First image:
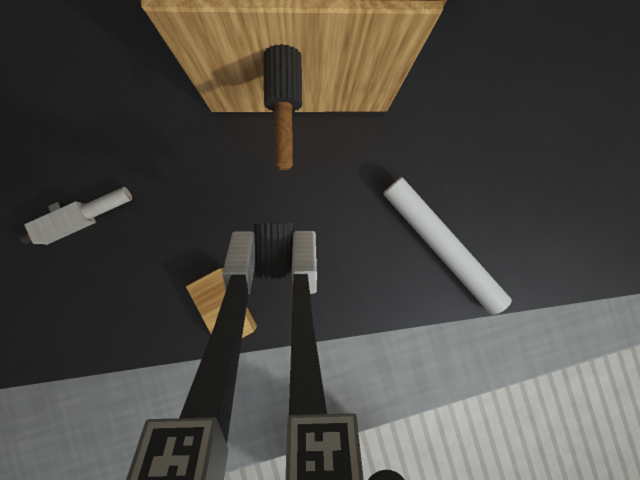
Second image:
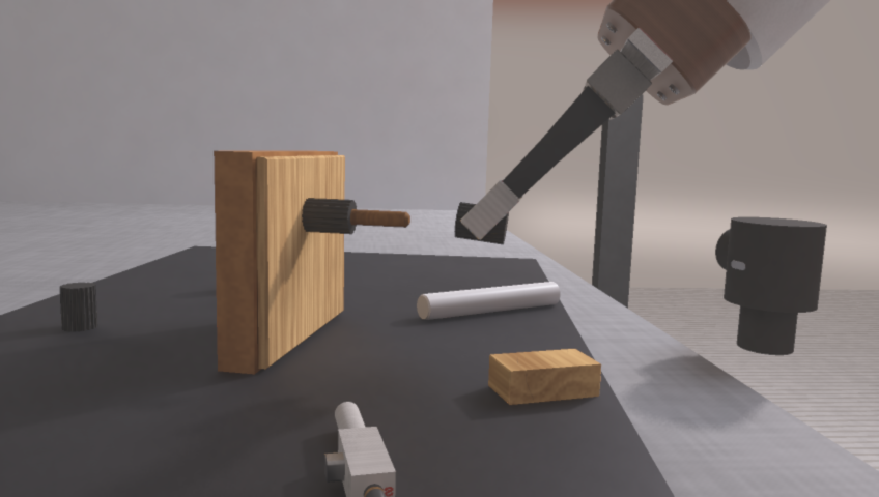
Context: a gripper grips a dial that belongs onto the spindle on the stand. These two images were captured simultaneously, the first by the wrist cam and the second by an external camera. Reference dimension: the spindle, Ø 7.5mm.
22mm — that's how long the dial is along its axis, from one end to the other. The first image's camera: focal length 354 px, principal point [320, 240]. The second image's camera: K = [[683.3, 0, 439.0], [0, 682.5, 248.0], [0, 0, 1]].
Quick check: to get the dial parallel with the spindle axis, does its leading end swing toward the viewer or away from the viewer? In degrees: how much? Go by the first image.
away, 6°
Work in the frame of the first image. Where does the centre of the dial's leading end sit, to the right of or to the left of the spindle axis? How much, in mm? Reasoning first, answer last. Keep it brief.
Leading end at [274, 223], spindle at [283, 169]
Gap along the axis ≈ 23.5 mm
Pushed straight on, it lands at [273, 168]
Its miss has a component of 10.6 px to the left
Scale that way ≈ 2.35 px/mm
Offset = 10.6 / 2.35 = 4.5 mm
So: left, 4.5 mm
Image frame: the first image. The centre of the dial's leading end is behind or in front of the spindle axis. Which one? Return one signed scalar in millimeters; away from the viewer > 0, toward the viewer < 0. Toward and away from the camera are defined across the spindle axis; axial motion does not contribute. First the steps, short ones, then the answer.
The first image: leading end at [274, 223], spindle at [283, 169]
The second image: leading end at [457, 219], spindle at [409, 219]
Let g be the gap along the axis, d the offset away from the first image's camera, and s the offset to the right in the first image
s ≈ -4.5 mm
In the first image it looks 22.5 mm out along the axis: 0.97 g + 0.24 d = 22.5
In the second image it looks -1.1 mm across the axis (down is positive): 1.0 d - 0.03 s = -1.1
Solving: g = 23.5 mm, d = -1.2 mm
So: -1.2
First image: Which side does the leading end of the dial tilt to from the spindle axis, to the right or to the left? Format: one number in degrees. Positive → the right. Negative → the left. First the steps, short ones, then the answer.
Leading end at [274, 223]
20 mm back along its center line: [274, 270]
If it were straight, that would be at [274, 270]
The difference has a component of 0.1 px to the right
At about 2.38 px/mm, that's 0.1 / 2.38 = 0.0 mm
Its back end leans asin(0.0 / 20) = 0° that way
So: 0
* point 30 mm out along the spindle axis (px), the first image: [284, 238]
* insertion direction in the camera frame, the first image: [-0.02, -1.00, 0.04]
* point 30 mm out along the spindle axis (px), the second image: [472, 222]
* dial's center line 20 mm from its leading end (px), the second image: [501, 226]
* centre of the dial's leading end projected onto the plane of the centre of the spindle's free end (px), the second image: [407, 217]
